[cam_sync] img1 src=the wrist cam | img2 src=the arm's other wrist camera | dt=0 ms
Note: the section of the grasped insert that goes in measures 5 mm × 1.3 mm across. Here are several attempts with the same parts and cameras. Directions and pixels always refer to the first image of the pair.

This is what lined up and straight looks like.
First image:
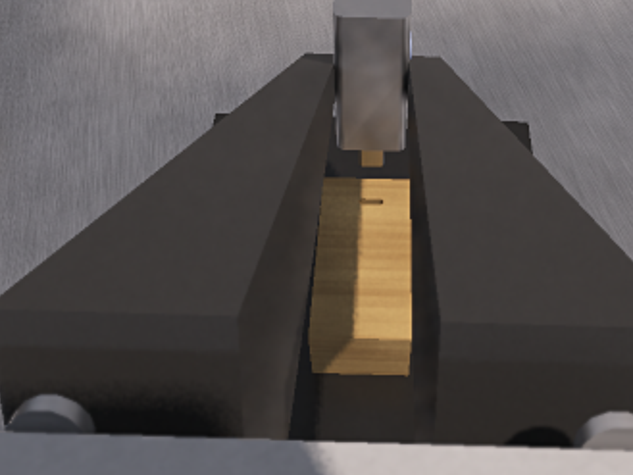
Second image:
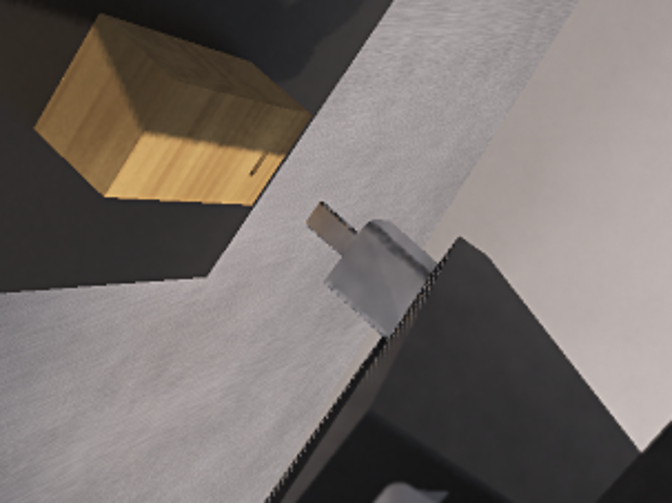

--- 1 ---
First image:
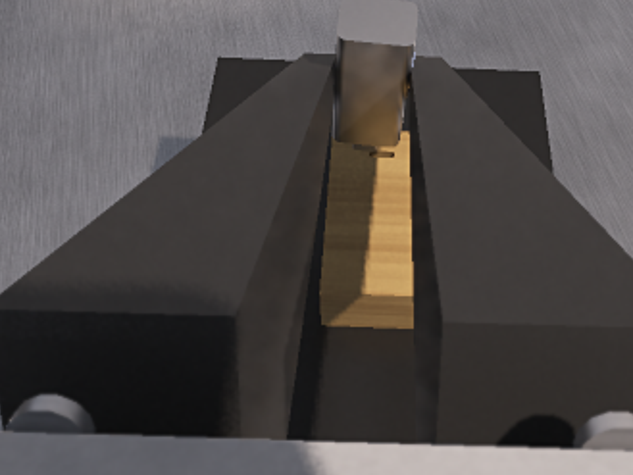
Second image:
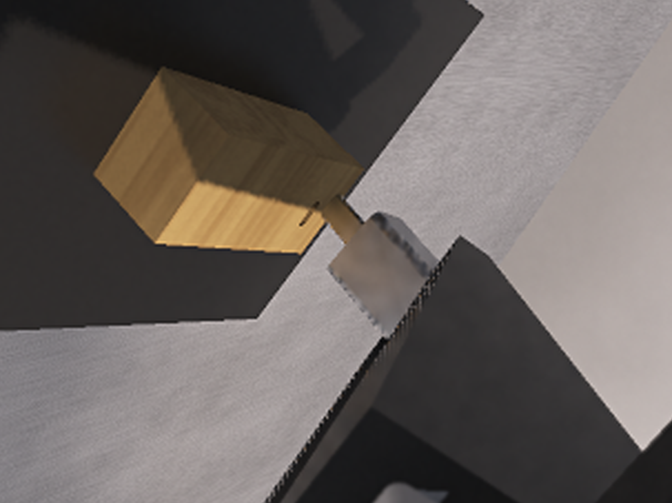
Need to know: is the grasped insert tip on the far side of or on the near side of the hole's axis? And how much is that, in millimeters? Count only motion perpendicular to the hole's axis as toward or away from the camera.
0.0 mm

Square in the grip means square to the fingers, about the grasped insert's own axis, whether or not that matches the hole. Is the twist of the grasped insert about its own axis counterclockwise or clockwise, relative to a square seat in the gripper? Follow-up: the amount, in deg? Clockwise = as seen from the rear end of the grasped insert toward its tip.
clockwise, 3 degrees

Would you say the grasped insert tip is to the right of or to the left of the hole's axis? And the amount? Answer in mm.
left, 3.7 mm

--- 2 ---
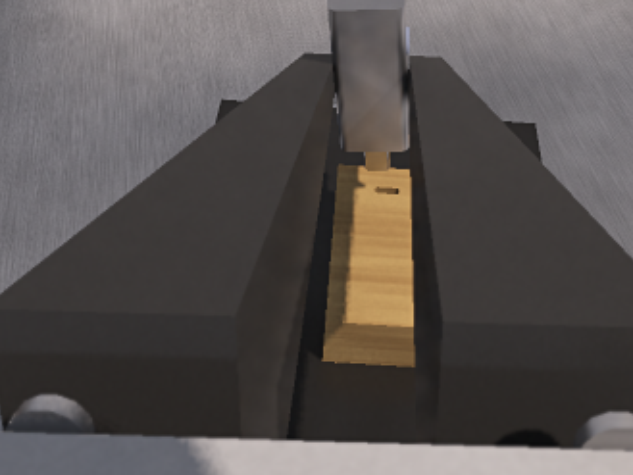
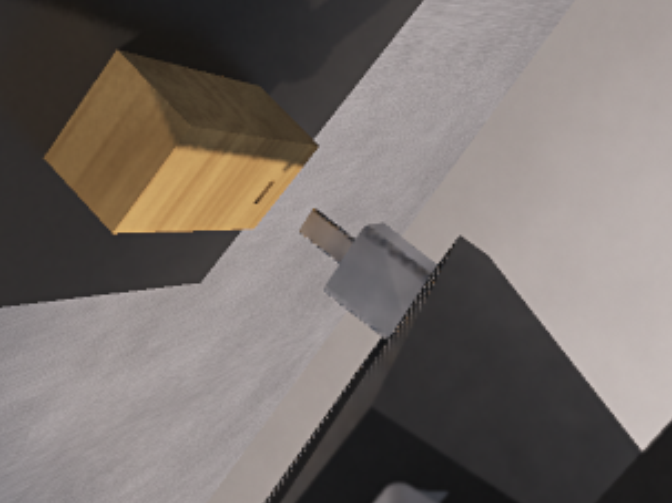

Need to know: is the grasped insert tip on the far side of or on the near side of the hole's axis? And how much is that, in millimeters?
near side, 2.4 mm

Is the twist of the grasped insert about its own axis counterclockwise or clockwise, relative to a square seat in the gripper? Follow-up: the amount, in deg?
0 degrees

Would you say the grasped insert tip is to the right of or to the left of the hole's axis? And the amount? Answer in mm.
left, 2.6 mm
